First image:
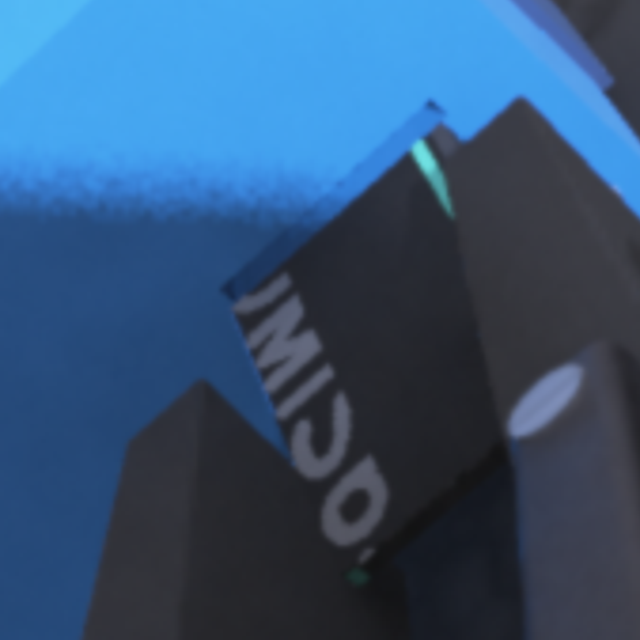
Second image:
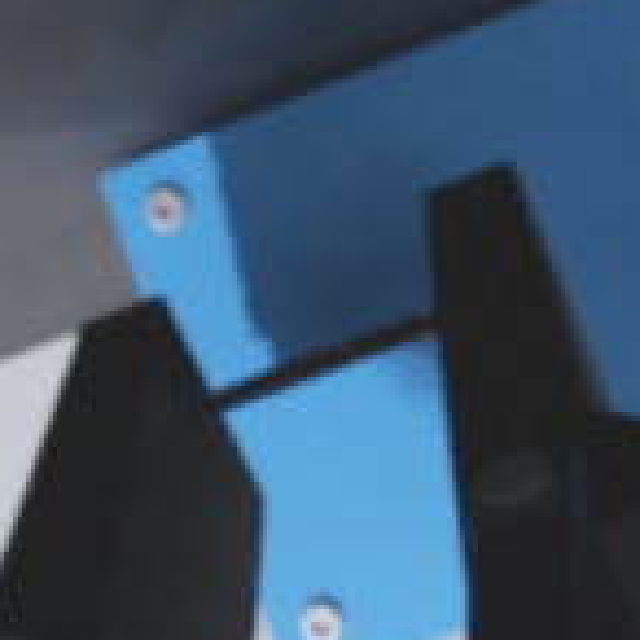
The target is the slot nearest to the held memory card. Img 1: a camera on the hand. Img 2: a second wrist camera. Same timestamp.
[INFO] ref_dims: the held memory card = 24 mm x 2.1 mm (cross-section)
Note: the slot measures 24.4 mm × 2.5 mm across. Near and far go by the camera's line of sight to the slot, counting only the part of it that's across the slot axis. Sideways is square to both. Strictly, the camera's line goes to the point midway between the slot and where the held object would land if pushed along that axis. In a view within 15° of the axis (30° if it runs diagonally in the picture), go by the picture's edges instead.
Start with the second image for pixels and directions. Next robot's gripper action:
It's lined up and straight, so slide it straight in.

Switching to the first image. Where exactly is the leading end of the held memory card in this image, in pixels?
[341, 221]

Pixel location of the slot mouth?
[332, 202]

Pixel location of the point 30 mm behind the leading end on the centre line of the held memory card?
[464, 459]

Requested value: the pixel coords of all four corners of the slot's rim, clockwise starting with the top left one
[218, 289], [431, 98], [448, 114], [237, 303]

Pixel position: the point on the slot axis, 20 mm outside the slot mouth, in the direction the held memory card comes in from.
[409, 350]

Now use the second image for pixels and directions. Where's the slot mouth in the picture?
[377, 339]

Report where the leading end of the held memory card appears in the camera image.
[374, 339]

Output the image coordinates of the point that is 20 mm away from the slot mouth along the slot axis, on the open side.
[346, 353]

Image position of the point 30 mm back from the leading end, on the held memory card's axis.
[324, 362]

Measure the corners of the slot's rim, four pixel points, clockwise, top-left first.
[260, 370], [488, 284], [497, 308], [269, 393]

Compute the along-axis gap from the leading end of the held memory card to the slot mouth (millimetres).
2.5 mm

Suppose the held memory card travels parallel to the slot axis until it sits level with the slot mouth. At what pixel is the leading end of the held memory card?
[378, 338]

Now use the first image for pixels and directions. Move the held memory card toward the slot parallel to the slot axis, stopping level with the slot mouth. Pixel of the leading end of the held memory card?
[332, 204]
